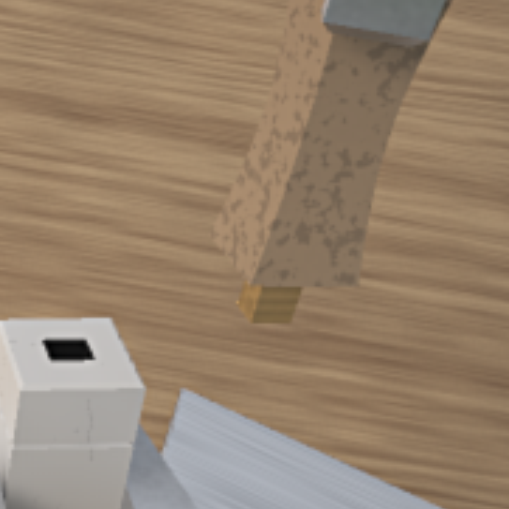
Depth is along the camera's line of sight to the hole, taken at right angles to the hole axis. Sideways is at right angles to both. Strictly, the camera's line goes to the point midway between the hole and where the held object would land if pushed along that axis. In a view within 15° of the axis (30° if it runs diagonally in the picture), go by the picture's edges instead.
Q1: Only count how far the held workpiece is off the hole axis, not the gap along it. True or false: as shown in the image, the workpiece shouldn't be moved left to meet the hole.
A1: False
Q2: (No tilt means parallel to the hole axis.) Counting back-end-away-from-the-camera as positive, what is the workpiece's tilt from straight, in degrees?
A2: 2 degrees
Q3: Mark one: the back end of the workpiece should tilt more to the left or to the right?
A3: left
